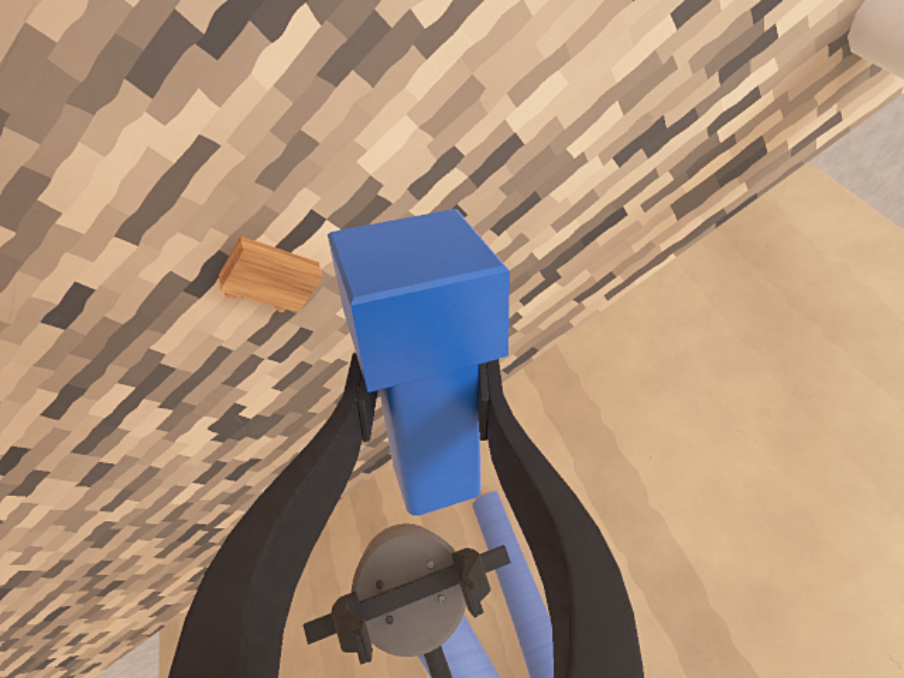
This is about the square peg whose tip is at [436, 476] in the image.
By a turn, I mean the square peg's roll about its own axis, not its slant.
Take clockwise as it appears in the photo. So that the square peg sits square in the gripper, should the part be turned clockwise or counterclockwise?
clockwise
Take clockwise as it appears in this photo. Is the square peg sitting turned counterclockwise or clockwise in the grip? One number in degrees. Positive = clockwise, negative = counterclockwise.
-17.9
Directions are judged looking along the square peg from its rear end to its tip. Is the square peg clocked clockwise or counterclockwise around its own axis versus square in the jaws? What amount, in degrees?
17.9 deg counterclockwise
